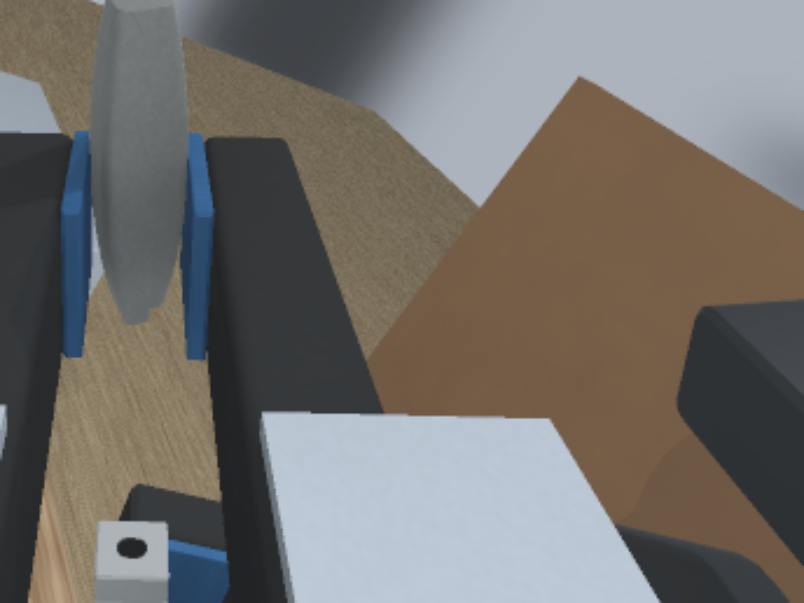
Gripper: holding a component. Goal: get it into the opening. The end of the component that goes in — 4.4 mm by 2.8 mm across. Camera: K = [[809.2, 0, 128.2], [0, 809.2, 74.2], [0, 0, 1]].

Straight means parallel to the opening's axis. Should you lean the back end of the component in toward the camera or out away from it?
away

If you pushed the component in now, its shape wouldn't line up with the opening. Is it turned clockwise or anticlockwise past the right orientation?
It's turned anticlockwise past it.

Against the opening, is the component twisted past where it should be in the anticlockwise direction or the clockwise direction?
anticlockwise

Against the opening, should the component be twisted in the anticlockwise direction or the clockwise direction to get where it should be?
clockwise

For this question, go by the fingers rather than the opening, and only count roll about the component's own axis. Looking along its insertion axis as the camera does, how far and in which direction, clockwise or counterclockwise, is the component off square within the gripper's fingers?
It's 21° counterclockwise off square in the fingers.
